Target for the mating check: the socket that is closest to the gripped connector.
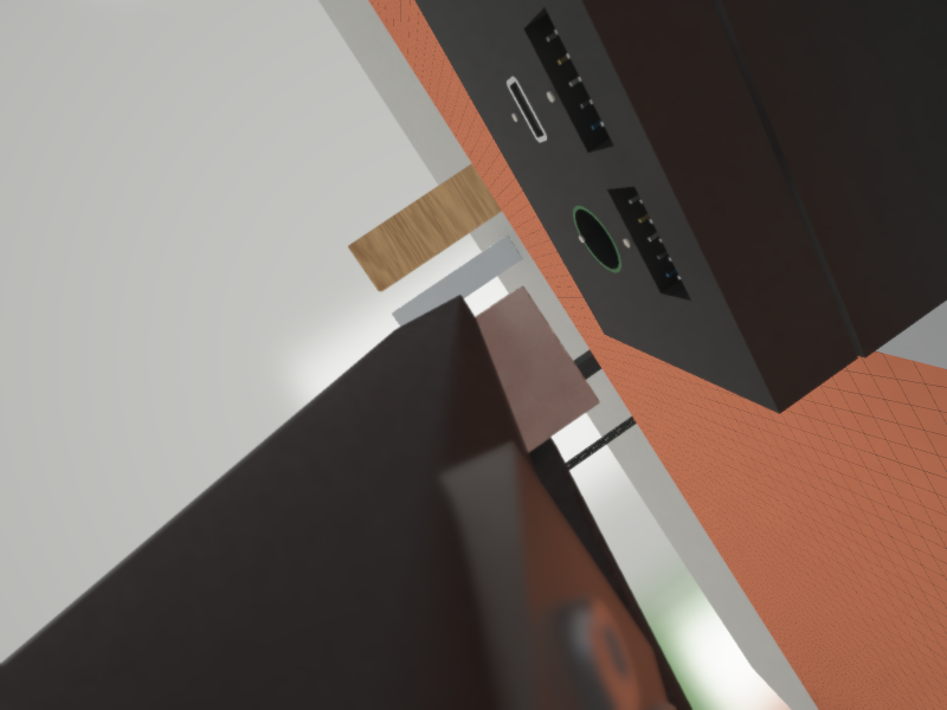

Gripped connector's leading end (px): [555, 343]
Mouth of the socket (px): [648, 244]
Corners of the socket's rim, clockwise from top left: [606, 189], [634, 186], [691, 301], [660, 293]
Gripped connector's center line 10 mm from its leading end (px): [509, 375]
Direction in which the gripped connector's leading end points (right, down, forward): [0.83, -0.56, 0.05]
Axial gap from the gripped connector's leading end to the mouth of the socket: 26.8 mm
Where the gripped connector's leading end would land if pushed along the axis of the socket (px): [676, 260]
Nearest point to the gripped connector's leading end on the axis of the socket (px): [534, 322]
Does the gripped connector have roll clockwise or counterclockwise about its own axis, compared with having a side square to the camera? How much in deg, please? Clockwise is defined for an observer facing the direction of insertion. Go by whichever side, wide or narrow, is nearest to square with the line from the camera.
Clockwise, 8°
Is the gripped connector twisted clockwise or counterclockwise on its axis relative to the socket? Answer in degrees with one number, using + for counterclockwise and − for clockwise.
14
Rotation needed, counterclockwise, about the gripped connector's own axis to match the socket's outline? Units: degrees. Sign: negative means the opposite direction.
-14
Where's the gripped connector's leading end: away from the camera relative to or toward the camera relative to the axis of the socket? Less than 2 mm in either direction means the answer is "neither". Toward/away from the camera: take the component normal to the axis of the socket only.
Toward
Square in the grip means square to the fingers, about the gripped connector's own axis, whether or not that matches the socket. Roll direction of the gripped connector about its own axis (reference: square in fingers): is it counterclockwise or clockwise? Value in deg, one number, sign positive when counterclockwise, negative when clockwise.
21
